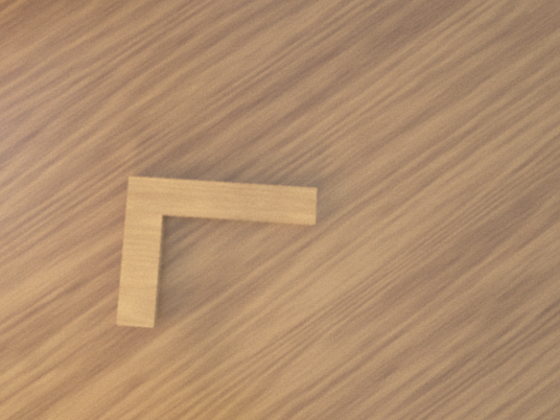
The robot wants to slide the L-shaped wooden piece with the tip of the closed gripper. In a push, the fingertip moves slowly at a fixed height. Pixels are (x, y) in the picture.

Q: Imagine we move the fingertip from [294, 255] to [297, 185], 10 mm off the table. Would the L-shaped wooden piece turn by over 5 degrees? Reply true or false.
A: true
